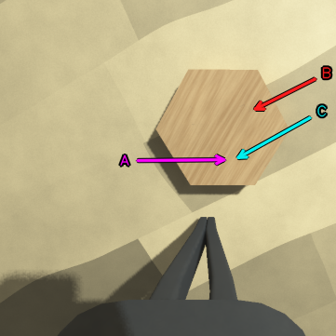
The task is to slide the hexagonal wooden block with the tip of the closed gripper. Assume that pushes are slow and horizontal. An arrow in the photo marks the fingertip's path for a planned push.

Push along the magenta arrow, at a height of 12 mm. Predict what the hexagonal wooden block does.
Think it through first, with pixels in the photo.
The push goes from (137, 160) to (223, 159).
In the photo, it goes mostly right.
The center of mass is at (223, 128).
The push's line passes below the center of mass.
Pushing right, below the center of mass, turns it counterclockwise.
Answer: It slides, and turns counterclockwise by about 25° (seen from above).
